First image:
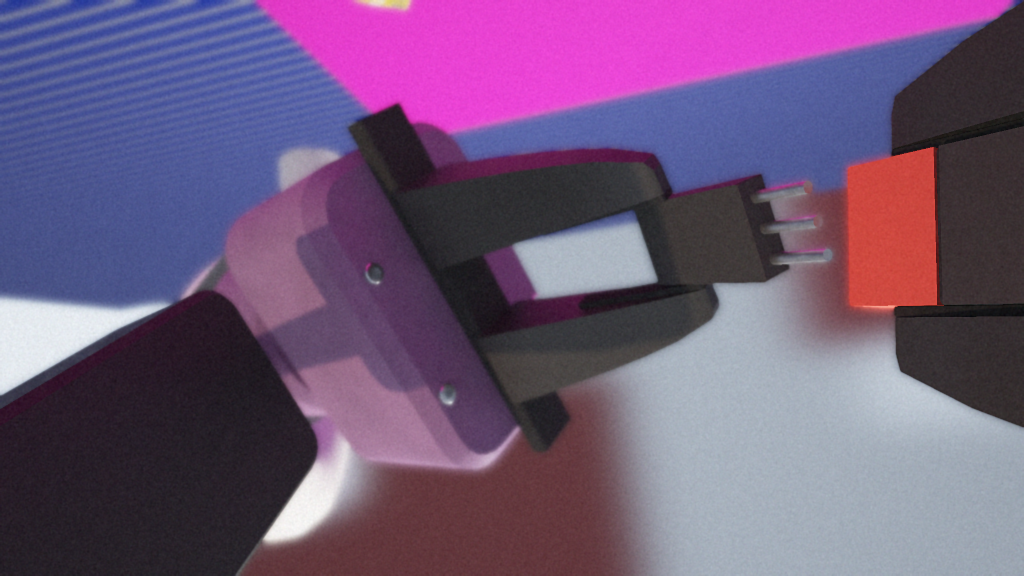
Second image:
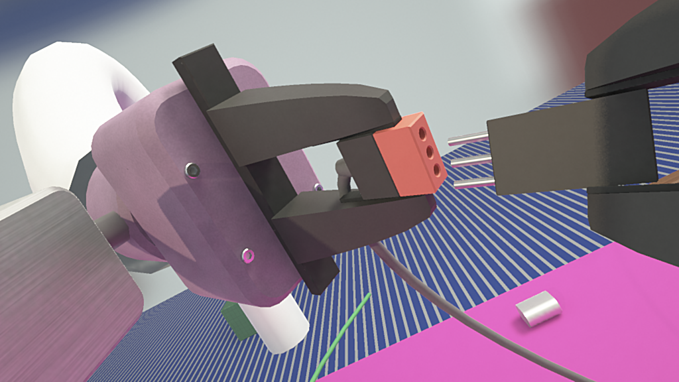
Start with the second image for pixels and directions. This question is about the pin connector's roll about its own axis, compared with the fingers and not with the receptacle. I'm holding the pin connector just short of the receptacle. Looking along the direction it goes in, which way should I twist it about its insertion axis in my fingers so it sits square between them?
Clockwise
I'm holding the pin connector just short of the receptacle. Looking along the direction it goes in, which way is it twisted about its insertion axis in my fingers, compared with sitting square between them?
Counterclockwise
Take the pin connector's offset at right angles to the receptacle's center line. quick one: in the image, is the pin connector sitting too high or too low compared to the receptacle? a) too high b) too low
b
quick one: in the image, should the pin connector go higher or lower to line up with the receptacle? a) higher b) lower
a
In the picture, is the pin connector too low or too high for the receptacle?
It's too low in the picture.
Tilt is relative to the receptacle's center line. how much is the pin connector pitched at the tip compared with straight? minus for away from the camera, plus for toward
+6°
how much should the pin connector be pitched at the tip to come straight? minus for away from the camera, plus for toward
-6°
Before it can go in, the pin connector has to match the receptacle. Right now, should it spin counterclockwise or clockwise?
counterclockwise
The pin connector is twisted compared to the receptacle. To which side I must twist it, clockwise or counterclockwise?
Counterclockwise
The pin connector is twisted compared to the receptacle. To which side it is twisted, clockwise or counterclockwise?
Clockwise
